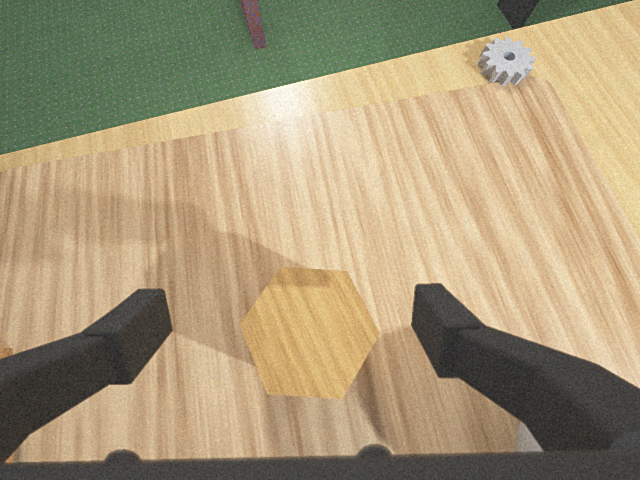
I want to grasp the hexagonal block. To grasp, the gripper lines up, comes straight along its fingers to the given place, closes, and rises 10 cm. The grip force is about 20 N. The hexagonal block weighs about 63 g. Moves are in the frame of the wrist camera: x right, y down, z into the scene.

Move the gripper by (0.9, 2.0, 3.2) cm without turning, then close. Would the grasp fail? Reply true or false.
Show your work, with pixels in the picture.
Open fingertips: (226, 336) and (410, 333)
Their height above the table: 3.6 cm
Way in: clear.
The fingers overlap it by 1.4 cm from their tips.
Width at the pads: 6.0 cm
Once gripped, the pads press on it head-on.
Weight: about 63 g
Center of mass: (311, 328)
The pads can hold that.
Answer: false

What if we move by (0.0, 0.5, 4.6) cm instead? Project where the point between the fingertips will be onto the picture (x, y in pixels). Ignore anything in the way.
(300, 296)

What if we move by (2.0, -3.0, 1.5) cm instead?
(346, 223)
